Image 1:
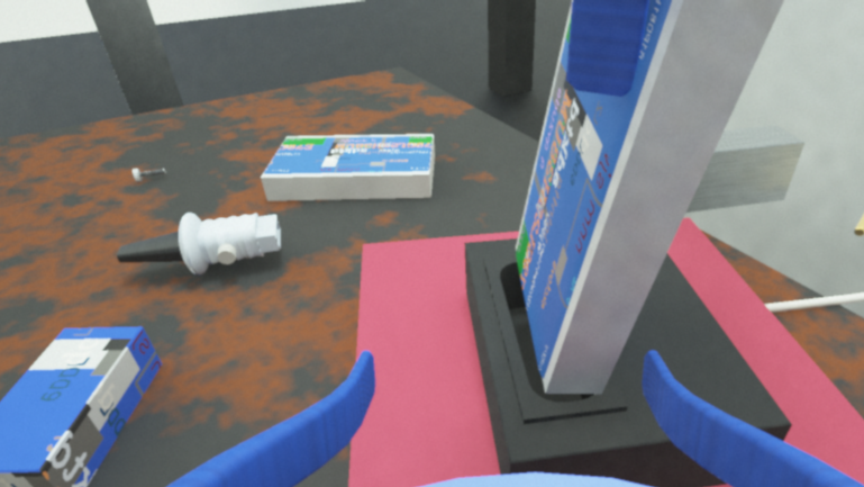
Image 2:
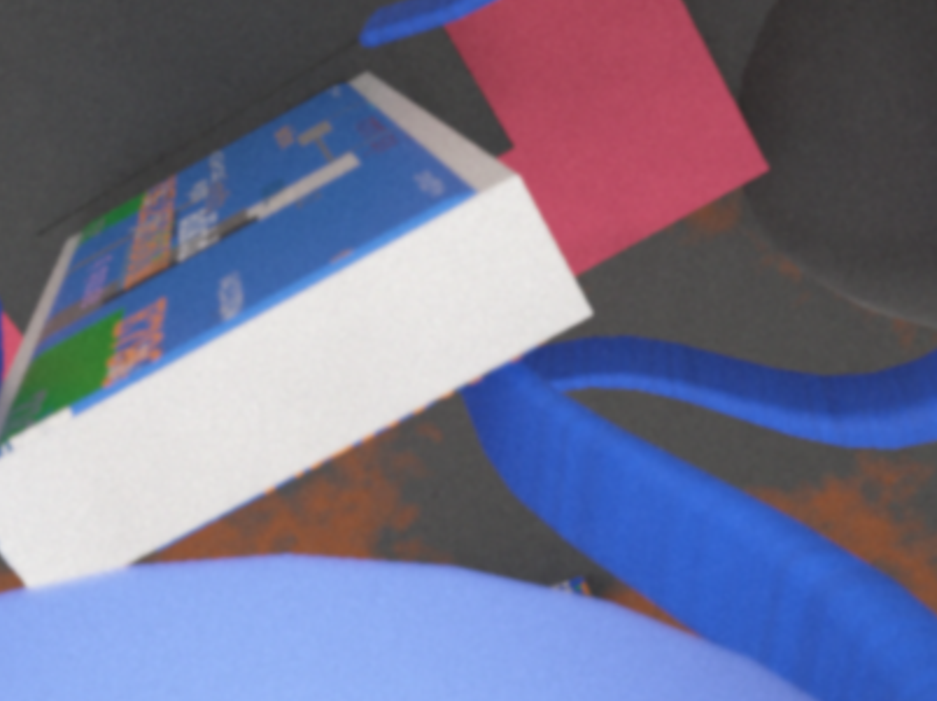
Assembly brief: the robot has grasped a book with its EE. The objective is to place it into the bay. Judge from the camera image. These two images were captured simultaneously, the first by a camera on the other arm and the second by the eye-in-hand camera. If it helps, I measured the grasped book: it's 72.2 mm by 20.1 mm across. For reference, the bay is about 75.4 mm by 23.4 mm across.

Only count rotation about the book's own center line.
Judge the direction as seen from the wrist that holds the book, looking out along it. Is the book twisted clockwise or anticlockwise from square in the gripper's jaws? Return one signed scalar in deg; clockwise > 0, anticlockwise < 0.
-29.7
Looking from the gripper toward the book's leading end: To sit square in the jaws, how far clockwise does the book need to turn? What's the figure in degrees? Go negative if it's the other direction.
29.7
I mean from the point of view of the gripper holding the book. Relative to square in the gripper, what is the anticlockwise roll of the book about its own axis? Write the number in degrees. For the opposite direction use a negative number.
29.7
